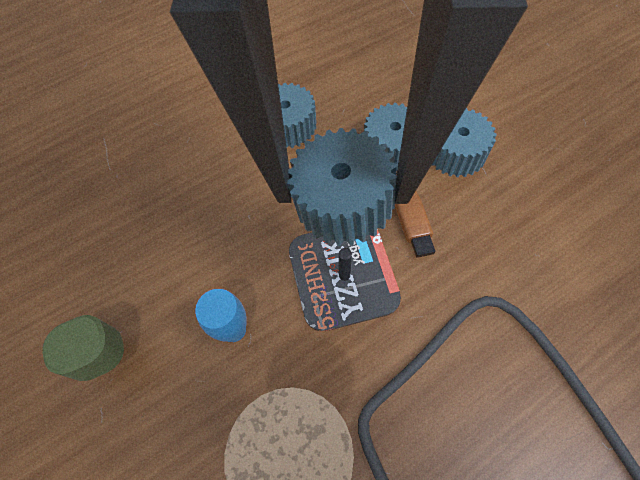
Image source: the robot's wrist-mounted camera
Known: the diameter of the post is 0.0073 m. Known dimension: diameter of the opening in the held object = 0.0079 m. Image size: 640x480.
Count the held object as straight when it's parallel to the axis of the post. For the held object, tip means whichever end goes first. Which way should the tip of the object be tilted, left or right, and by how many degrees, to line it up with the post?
Left, 5 degrees
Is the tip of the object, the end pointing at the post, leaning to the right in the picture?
Yes
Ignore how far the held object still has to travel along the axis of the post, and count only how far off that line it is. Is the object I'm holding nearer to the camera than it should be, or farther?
It's nearer than it should be.
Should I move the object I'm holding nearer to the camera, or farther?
I should move it farther.
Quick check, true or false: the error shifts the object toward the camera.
True
